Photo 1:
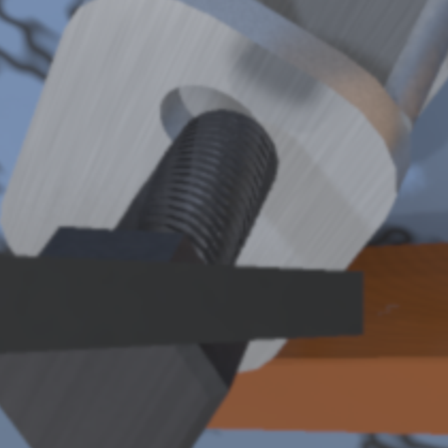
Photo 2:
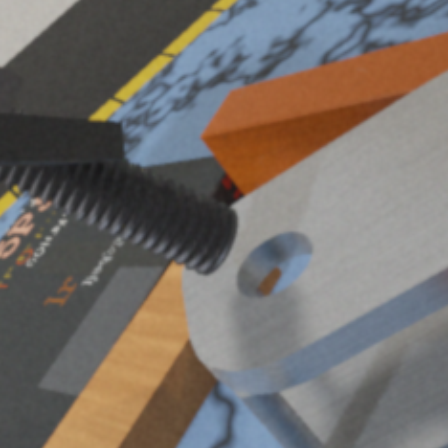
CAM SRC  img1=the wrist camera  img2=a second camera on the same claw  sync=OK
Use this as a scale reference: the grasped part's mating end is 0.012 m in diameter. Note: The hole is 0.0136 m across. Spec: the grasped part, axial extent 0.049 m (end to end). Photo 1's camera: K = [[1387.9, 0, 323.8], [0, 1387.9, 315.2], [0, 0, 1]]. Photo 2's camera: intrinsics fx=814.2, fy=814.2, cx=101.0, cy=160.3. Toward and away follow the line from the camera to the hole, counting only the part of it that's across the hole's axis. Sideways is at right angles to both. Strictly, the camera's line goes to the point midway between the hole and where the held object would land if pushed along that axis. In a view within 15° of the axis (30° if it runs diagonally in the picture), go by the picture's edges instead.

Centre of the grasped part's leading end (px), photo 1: (226, 157)
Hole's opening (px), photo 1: (213, 130)
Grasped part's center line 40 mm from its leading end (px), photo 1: (126, 334)
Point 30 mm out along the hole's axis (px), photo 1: (99, 323)
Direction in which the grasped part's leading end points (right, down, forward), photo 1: [0.16, -0.48, 0.86]
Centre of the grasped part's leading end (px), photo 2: (219, 242)
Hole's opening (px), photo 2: (273, 263)
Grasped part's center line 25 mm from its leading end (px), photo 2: (76, 177)
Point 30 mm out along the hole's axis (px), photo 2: (162, 121)
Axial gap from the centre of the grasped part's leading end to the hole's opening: 6.6 mm
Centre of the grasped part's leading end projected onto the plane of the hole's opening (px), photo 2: (242, 270)
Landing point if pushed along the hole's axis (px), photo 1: (249, 117)

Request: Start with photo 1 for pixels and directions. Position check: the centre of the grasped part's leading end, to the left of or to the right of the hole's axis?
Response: Right

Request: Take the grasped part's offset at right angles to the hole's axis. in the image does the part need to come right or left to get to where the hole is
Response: left

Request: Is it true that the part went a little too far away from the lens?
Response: No

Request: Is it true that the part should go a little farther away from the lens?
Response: Yes

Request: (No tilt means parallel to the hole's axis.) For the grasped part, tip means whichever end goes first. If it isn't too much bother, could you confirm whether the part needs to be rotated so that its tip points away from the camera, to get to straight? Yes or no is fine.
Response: No

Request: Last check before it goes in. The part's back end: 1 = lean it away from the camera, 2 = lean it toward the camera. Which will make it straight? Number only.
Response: 1
